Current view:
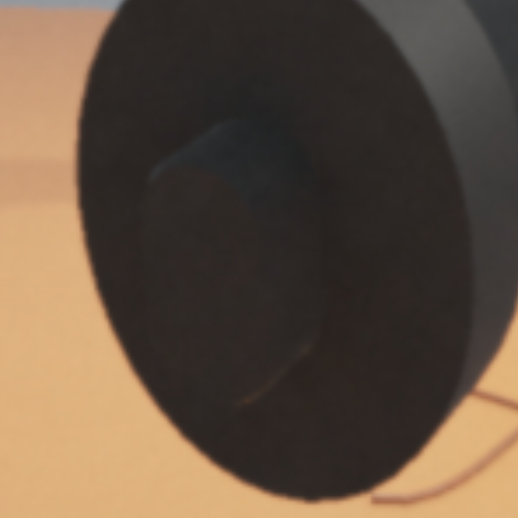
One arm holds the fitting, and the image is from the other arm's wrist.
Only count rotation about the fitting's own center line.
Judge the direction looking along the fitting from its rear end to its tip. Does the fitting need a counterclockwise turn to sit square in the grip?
yes
